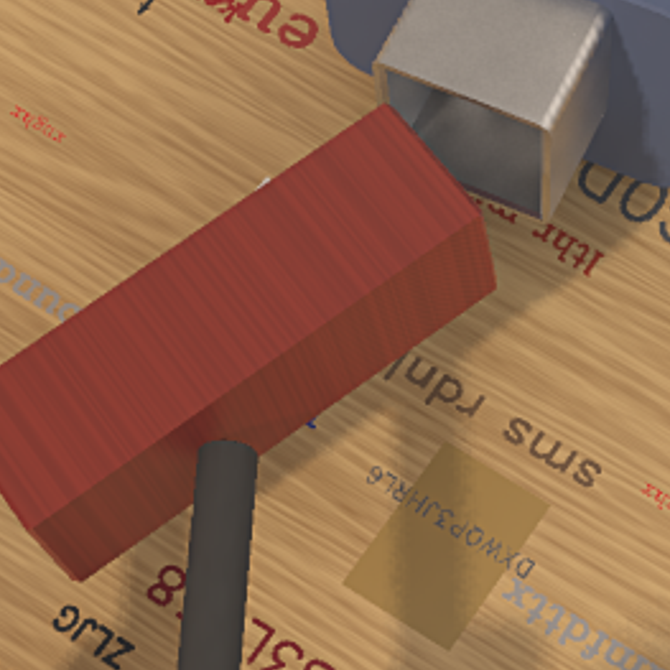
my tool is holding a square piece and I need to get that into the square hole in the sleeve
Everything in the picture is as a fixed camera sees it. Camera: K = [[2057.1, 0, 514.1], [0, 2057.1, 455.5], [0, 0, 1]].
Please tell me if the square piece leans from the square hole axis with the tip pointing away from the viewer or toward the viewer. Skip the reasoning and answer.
Toward
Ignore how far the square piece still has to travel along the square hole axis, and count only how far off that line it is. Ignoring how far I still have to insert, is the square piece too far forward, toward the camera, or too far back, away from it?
It's too far forward.
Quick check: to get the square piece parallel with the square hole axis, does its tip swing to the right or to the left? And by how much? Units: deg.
26° left
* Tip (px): (446, 194)
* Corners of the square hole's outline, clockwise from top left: (383, 70), (539, 131), (538, 217), (393, 159)
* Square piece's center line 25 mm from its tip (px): (345, 264)
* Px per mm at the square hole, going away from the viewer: 2.2
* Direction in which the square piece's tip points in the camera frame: [0.80, -0.58, 0.15]
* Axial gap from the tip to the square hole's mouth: 15.4 mm
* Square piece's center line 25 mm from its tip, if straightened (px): (391, 295)
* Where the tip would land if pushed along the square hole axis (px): (478, 134)
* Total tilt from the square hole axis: 29°
